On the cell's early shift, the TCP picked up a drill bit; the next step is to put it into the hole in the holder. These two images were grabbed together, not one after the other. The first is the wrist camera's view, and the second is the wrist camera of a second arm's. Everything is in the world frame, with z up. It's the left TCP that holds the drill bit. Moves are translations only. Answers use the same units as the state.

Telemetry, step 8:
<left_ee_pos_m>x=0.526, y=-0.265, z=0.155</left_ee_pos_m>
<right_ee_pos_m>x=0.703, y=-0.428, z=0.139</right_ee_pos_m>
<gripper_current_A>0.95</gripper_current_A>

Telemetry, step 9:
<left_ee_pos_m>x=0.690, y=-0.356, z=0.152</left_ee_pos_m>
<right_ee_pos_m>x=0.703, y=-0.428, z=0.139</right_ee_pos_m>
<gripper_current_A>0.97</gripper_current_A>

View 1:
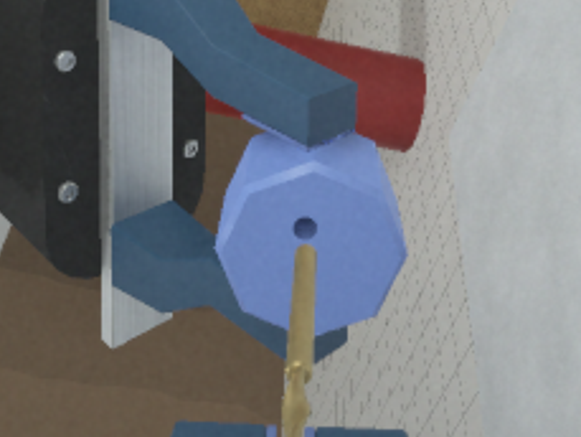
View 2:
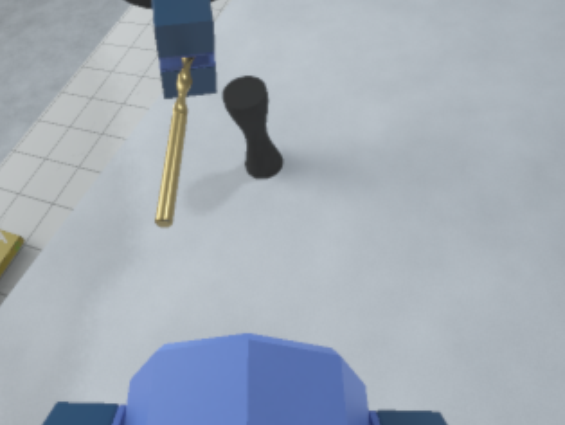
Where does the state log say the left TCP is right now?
x=0.690, y=-0.356, z=0.152

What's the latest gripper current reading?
0.97 A

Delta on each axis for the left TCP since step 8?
x=0.164, y=-0.091, z=-0.003
